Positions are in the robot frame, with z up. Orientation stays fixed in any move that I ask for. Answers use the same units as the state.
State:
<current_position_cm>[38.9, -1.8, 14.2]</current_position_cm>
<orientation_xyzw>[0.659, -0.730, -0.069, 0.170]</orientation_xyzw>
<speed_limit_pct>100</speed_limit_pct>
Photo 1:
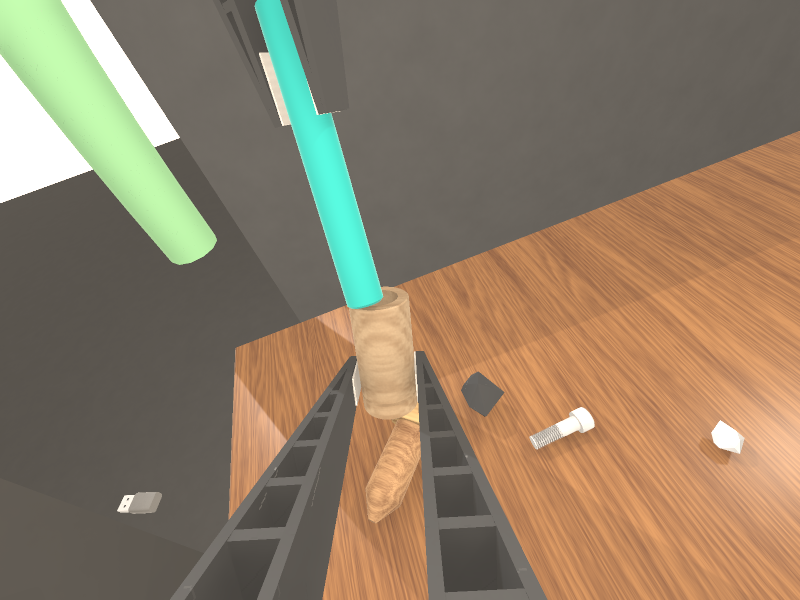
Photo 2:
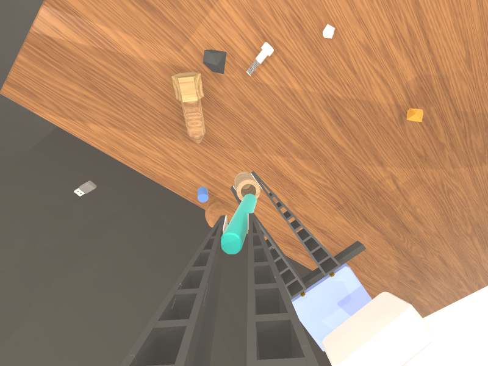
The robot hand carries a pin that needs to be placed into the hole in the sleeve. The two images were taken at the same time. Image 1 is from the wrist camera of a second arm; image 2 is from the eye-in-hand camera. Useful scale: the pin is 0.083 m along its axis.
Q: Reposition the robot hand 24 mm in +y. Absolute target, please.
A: [38.9, 0.6, 14.2]
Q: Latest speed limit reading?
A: 100%
